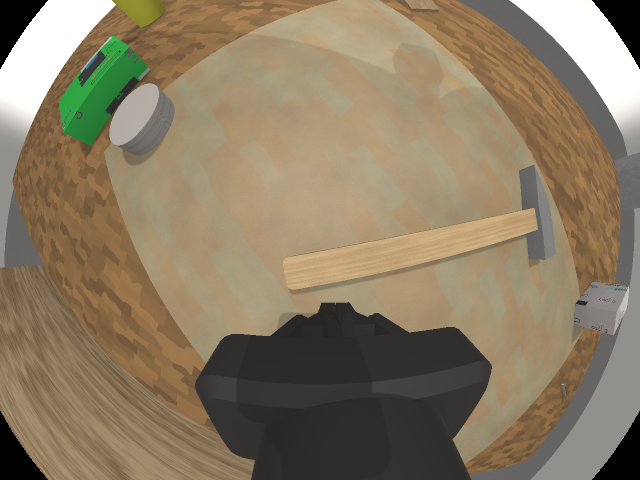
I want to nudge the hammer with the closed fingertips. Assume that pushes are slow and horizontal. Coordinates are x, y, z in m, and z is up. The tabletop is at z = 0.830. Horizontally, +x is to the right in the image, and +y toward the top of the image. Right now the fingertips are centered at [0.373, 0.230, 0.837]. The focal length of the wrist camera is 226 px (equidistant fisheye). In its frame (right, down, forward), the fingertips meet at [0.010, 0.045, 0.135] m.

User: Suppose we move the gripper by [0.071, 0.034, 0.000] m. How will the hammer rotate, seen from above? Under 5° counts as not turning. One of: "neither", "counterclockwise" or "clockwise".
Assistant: neither

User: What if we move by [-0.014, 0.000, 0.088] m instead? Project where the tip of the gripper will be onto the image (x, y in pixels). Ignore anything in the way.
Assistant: [302, 405]
